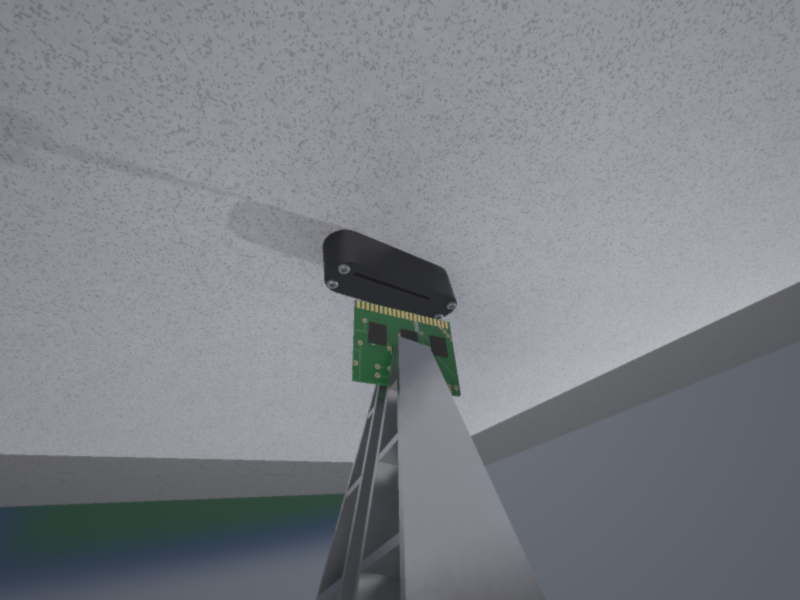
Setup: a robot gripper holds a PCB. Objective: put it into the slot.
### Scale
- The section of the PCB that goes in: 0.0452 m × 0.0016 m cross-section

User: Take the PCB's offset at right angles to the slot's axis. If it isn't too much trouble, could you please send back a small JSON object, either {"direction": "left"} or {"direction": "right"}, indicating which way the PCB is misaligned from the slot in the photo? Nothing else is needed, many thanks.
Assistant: {"direction": "right"}
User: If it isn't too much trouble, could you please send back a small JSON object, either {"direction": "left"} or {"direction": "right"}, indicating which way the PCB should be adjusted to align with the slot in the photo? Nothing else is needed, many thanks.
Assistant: {"direction": "left"}
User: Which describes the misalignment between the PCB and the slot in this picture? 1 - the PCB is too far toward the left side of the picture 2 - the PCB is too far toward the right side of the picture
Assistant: 2
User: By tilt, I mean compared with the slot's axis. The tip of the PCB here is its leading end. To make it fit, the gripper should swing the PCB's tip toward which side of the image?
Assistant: Left
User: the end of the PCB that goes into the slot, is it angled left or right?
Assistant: right
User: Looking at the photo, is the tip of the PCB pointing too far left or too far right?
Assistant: It's pointing too far right.
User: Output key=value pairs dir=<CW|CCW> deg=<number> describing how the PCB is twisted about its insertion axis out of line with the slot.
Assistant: dir=CCW deg=9.5
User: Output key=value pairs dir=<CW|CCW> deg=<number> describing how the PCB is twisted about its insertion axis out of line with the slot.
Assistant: dir=CCW deg=9.5
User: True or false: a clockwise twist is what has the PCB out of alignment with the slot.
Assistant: False
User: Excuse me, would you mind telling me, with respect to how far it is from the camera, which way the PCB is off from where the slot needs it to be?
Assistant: Too near the camera
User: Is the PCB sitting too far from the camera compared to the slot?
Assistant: No
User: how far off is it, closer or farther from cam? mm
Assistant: closer, 9 mm
